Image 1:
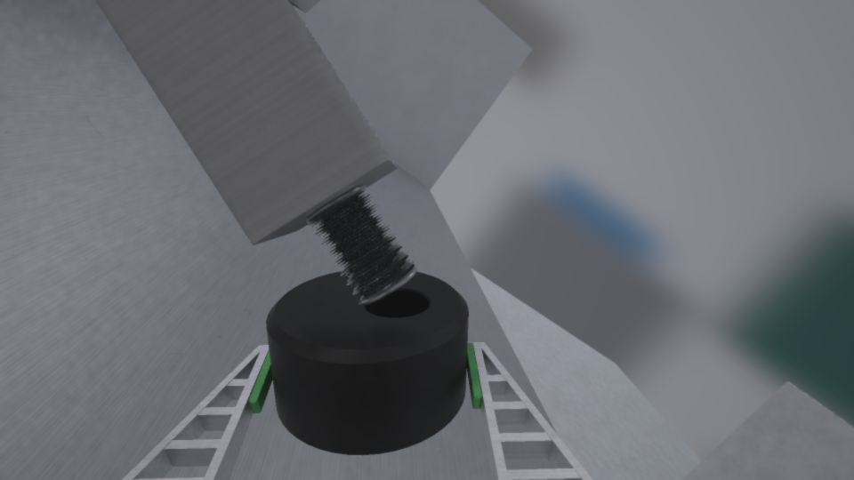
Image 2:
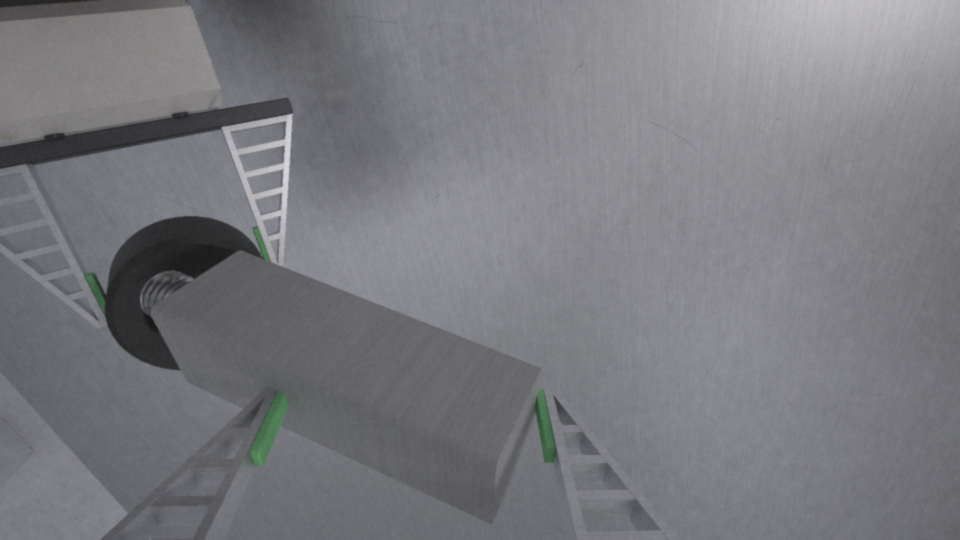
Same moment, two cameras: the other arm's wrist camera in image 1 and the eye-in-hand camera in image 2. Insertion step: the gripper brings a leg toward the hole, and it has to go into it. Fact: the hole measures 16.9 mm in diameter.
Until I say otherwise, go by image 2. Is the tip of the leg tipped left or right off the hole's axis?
Left

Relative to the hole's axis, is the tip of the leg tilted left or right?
Left

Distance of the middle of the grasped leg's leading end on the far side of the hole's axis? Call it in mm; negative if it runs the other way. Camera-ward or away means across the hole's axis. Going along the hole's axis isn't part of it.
-12.0

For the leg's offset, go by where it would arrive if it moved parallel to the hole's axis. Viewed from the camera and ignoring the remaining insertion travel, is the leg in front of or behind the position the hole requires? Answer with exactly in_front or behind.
in_front

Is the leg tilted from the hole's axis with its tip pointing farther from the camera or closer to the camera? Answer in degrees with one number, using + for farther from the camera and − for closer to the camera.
-1

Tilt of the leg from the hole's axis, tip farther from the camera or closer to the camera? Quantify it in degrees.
Closer, 1°
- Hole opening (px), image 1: [397, 301]
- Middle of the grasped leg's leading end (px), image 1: [390, 287]
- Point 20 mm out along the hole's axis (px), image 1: [395, 228]
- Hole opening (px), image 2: [174, 313]
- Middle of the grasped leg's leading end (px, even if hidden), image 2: [164, 293]
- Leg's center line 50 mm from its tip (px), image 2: [286, 346]
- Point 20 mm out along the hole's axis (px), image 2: [178, 342]
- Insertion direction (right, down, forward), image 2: [-0.54, -0.37, 0.76]
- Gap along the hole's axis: 9.5 mm
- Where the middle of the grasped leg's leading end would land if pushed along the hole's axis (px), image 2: [163, 282]
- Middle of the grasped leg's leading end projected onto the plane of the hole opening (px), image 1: [391, 324]

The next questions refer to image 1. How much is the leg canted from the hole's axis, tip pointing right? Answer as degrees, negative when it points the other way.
31

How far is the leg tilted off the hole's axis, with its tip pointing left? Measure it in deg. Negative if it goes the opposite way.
-31
